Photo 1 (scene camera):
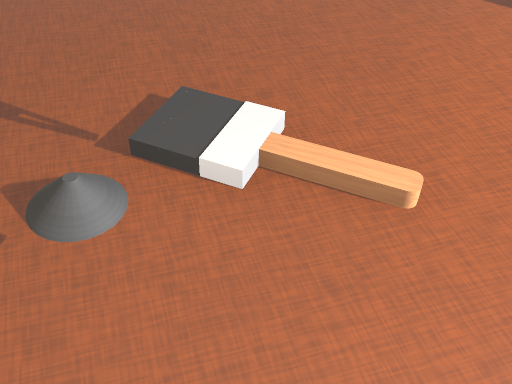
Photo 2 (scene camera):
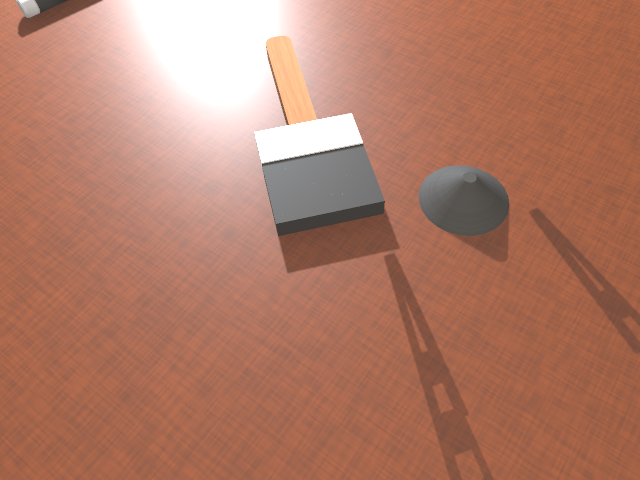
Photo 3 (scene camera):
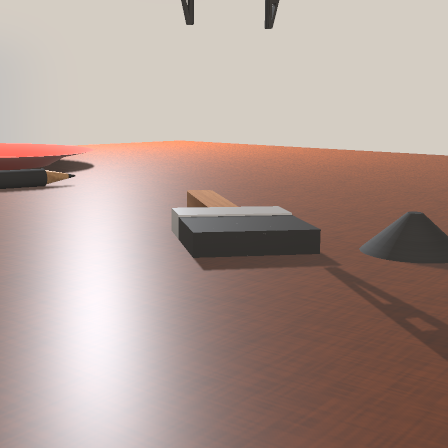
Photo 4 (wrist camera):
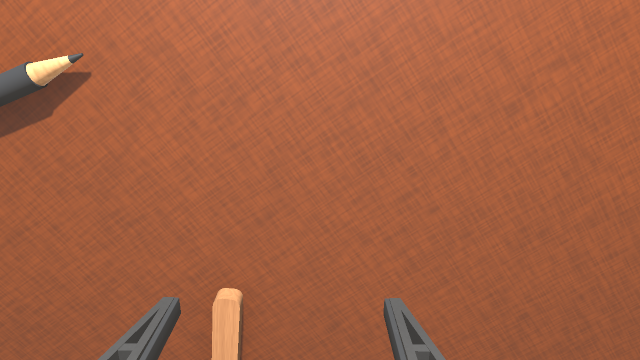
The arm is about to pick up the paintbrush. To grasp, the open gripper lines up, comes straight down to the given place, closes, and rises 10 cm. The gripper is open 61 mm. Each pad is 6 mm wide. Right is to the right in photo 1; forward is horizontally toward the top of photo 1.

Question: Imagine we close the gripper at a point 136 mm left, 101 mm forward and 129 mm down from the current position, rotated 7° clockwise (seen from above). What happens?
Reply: It's held firmly, and lifts cleanly.
